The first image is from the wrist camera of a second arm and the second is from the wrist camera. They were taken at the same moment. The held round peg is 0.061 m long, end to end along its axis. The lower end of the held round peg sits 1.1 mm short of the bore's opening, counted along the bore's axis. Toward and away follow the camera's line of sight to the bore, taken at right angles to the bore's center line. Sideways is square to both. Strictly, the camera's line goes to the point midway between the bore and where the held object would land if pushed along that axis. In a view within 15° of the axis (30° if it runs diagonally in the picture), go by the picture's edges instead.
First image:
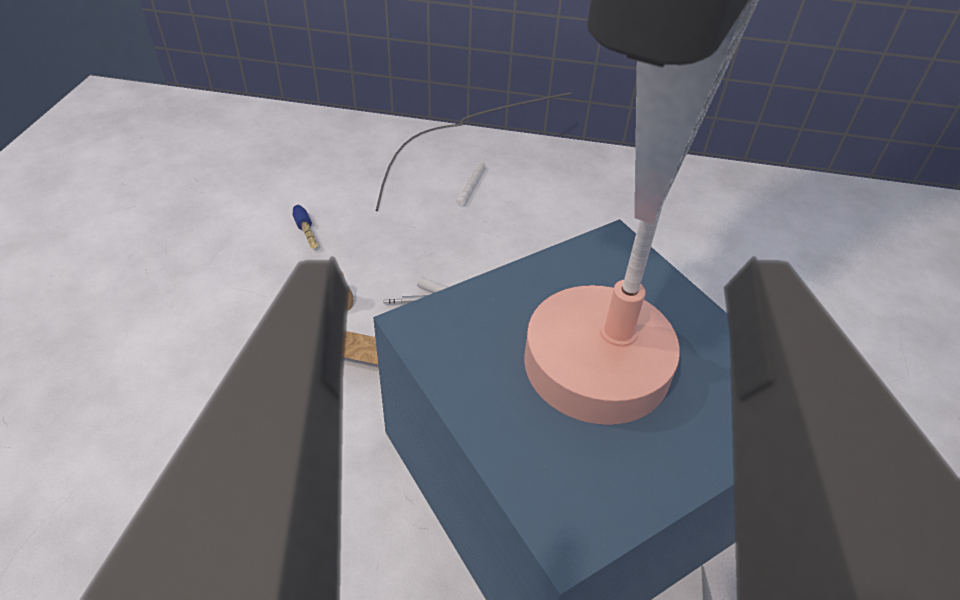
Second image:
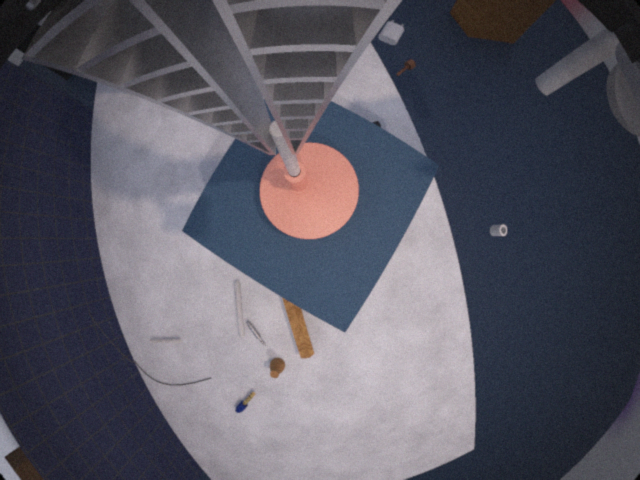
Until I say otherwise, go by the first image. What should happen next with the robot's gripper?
It's lined up and straight, so slide it straight in.
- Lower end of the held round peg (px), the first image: (630, 288)
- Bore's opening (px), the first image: (629, 289)
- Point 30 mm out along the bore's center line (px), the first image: (643, 240)
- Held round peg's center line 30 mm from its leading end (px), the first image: (644, 238)
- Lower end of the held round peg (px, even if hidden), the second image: (294, 170)
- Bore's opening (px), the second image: (294, 171)
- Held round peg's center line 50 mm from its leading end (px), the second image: (282, 138)
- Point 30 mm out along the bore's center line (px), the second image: (288, 155)
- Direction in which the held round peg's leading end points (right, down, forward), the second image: [0.00, 0.00, 1.00]
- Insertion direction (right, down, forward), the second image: [0.00, 0.00, 1.00]
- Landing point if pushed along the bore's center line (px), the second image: (294, 171)
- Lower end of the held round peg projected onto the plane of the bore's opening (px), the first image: (630, 290)
